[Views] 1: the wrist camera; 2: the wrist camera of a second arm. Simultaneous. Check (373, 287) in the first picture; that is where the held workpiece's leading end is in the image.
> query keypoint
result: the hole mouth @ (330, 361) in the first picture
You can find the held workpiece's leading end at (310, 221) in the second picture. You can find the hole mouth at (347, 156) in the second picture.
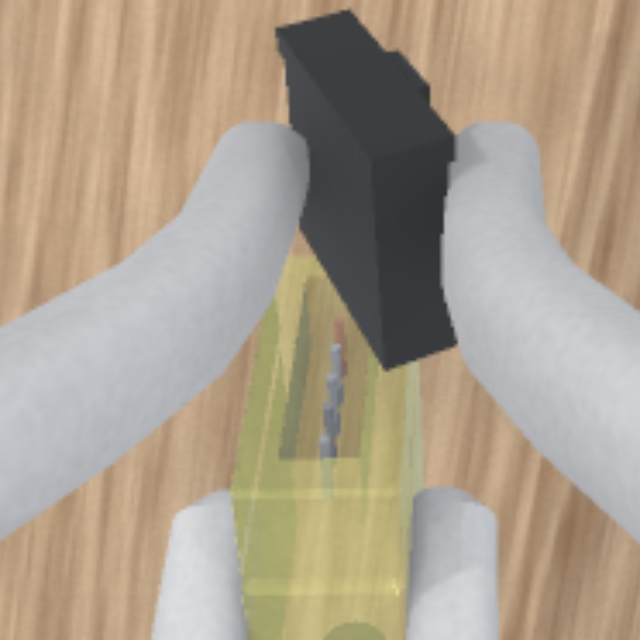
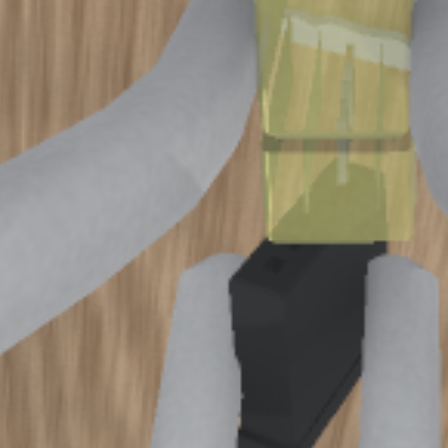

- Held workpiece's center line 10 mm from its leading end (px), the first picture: (366, 174)
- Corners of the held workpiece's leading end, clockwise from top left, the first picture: (299, 231), (364, 211), (457, 349), (384, 375)
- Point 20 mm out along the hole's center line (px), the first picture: (315, 148)
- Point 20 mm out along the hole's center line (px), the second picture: (353, 351)
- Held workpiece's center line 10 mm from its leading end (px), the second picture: (316, 312)
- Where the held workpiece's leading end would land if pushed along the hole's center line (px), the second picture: (307, 153)
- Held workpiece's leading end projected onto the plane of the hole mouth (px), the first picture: (377, 355)

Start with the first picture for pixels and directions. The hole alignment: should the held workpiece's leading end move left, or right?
Left

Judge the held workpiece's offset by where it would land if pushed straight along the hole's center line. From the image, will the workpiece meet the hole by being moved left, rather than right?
Yes

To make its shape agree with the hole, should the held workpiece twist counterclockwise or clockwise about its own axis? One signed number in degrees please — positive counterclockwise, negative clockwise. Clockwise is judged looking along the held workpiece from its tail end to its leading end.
-26

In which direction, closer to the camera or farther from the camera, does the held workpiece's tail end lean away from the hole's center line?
Farther

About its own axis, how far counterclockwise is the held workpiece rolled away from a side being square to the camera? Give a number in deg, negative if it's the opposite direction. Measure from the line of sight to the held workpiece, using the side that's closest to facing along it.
19

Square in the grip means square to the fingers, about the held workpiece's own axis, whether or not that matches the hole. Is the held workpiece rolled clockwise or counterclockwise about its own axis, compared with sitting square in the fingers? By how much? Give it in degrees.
26 deg counterclockwise
